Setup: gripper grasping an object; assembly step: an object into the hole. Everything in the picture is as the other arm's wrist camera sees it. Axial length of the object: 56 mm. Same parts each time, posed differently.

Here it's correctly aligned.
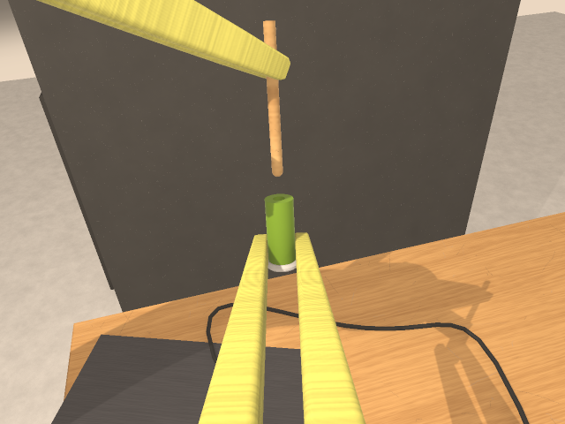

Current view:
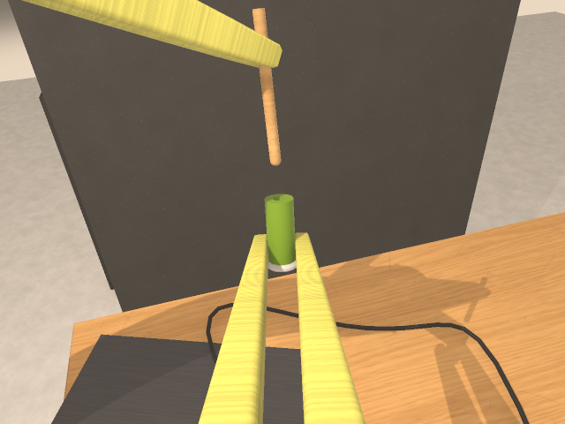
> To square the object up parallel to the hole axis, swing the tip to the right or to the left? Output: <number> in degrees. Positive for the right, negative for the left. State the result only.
-3
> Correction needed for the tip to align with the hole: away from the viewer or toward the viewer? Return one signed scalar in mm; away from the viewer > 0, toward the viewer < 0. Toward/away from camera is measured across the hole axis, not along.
-1
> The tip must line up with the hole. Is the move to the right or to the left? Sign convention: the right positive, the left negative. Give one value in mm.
0

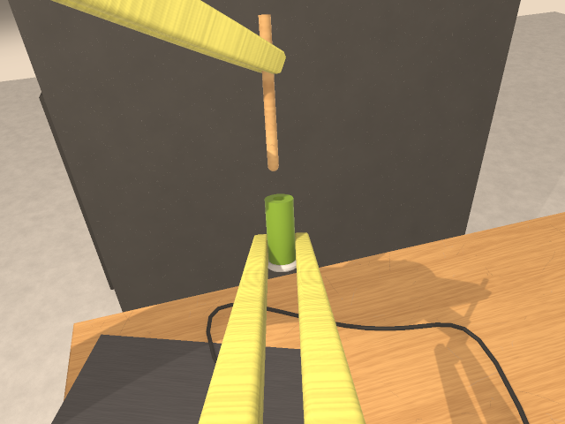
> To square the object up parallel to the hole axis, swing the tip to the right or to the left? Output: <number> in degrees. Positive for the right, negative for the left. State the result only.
0
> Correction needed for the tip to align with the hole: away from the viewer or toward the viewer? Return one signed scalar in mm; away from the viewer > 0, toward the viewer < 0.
-1
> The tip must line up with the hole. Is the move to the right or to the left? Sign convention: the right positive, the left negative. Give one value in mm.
1

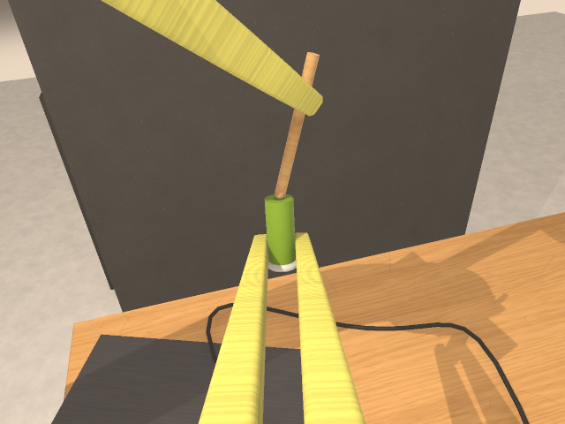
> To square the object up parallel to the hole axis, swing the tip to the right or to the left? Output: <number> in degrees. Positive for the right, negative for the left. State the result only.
15
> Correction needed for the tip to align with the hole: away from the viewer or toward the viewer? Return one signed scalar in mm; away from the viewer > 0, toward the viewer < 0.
0
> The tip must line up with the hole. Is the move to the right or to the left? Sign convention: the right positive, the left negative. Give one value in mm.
0

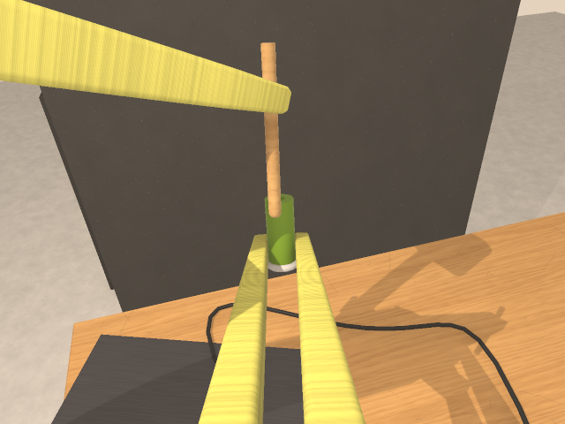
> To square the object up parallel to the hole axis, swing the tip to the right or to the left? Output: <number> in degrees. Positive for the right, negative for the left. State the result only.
1
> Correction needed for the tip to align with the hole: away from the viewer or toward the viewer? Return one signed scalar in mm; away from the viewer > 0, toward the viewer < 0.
26
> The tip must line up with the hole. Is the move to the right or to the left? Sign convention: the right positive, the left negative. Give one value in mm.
2

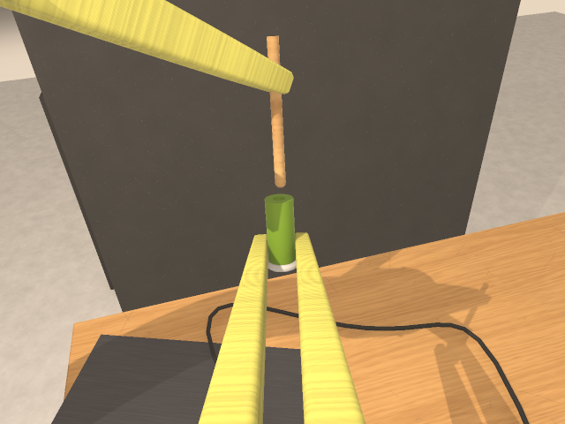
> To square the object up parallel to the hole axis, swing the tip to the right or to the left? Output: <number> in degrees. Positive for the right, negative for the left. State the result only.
0
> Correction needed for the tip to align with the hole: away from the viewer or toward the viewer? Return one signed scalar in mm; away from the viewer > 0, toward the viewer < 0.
-1
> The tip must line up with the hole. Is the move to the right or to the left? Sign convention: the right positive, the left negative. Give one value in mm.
-1

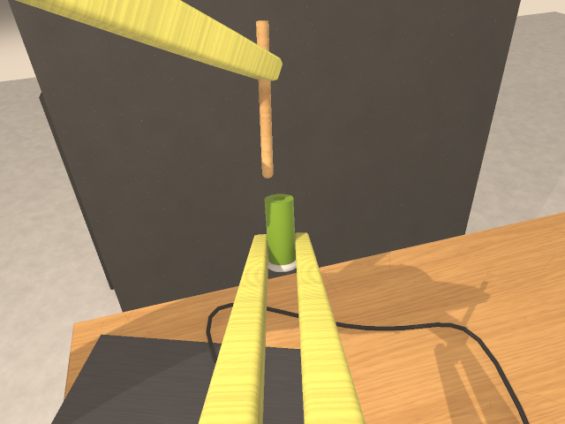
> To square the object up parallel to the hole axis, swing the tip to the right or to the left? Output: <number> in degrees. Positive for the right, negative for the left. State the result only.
1
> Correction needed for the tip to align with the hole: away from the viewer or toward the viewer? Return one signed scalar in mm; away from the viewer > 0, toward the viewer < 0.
2
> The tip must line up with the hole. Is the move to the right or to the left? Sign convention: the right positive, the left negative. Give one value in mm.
4

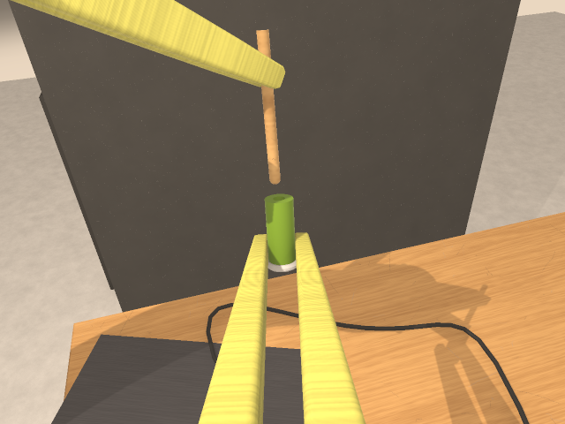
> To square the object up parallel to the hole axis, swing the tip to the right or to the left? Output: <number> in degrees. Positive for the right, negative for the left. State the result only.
-1
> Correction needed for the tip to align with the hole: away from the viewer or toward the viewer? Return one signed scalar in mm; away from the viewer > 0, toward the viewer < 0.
0
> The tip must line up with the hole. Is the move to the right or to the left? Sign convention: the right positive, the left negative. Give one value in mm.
1
